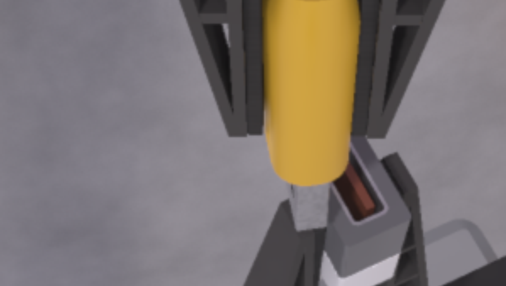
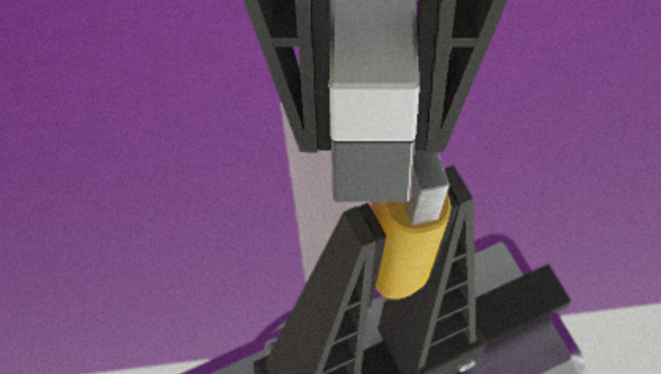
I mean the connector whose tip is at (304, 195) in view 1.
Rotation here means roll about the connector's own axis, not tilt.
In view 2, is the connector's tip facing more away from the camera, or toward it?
toward
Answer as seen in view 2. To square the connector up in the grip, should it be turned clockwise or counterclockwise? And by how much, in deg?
counterclockwise, 11°
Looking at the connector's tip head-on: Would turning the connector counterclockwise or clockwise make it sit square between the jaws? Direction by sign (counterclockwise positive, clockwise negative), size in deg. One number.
+11
